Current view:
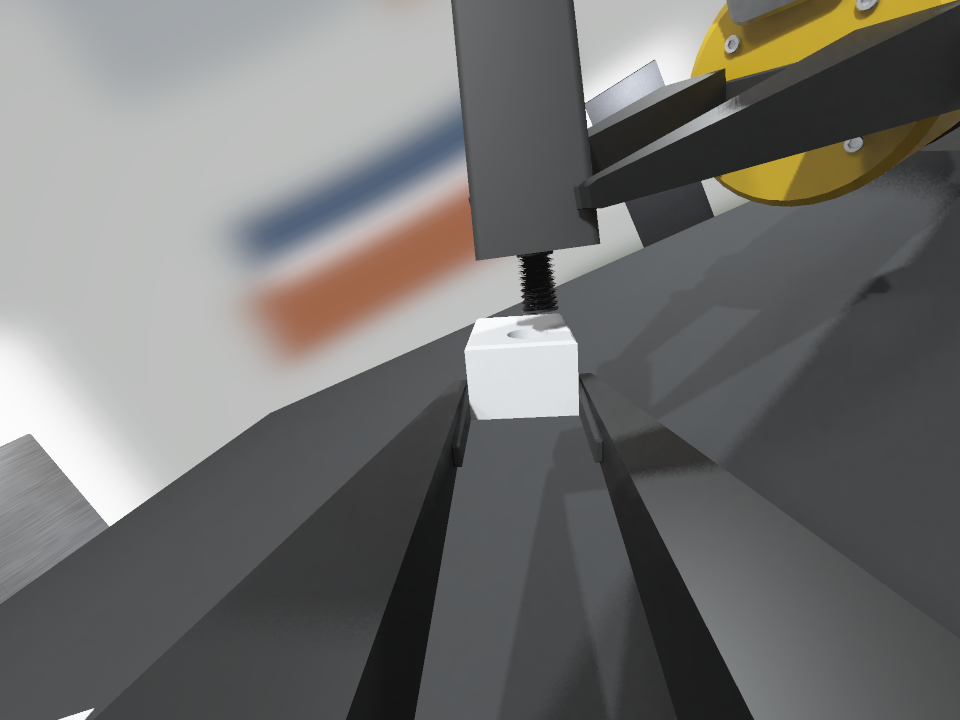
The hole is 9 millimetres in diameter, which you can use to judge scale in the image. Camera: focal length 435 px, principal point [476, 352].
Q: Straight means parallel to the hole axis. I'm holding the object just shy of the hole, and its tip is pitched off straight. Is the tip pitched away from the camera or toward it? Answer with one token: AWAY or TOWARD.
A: TOWARD
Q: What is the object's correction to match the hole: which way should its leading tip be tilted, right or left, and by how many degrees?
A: Left, 3 degrees
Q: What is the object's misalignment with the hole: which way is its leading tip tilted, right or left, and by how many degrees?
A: Right, 3 degrees
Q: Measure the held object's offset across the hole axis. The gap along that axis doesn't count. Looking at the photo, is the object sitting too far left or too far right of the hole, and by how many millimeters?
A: Too far right, 3.0 mm
